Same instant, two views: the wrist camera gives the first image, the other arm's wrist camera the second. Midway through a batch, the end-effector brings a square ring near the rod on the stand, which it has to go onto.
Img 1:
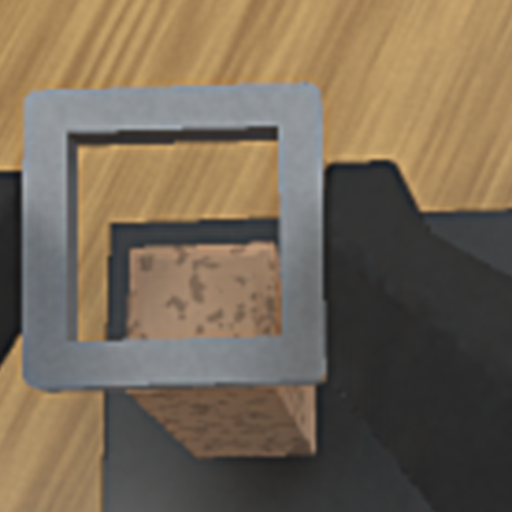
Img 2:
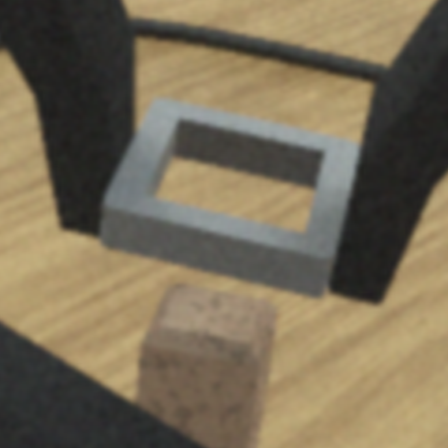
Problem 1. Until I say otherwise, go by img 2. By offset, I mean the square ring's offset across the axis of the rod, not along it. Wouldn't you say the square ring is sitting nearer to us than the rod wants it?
No

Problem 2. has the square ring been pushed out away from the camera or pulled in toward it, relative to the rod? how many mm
pushed out away from the camera, 3.9 mm

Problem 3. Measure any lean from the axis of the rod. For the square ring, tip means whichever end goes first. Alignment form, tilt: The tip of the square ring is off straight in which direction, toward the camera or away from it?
The tip is off straight by 7° away from the camera.

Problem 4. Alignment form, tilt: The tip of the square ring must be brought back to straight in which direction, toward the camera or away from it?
The tip must be brought back 7° toward the camera.

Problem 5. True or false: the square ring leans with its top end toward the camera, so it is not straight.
True

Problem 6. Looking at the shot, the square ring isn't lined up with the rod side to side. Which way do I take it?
Left

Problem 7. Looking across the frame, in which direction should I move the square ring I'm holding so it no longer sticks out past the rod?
To the left.

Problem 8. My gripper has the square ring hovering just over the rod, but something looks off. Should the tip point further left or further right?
Further right.

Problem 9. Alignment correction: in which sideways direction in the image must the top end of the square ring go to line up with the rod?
Left
